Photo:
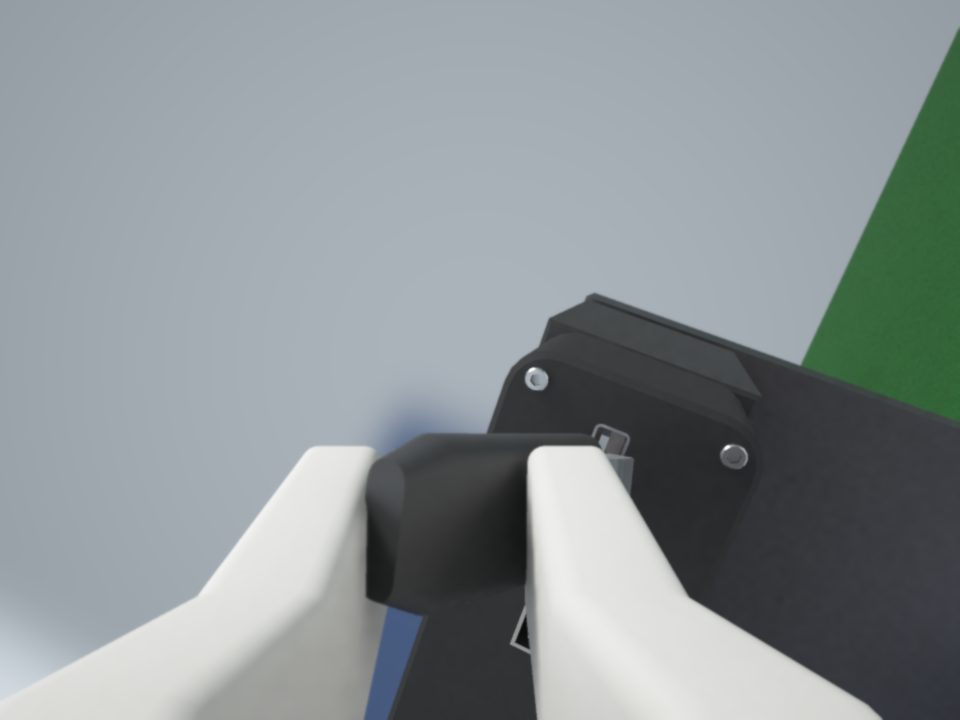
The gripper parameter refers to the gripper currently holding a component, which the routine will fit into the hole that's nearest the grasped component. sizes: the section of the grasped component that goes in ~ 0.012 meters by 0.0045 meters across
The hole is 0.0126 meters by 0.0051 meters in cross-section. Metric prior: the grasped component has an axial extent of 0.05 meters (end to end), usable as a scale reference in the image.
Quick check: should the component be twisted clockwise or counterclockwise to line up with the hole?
clockwise

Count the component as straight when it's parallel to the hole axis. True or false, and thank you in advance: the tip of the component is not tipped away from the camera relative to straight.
False

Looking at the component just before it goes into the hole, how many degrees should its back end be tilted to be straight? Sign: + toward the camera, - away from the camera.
-7°

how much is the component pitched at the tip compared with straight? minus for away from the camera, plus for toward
-7°

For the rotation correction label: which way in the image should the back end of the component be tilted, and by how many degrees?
Right, 25°

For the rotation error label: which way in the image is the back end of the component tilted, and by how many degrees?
Left, 25°

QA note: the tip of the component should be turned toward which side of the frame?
Left

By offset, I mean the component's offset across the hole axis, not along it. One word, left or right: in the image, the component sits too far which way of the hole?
right

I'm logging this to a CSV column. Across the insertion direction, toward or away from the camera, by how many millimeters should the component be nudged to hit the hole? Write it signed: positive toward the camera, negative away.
1

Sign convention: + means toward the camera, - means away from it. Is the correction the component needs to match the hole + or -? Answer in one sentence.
The correction is +.
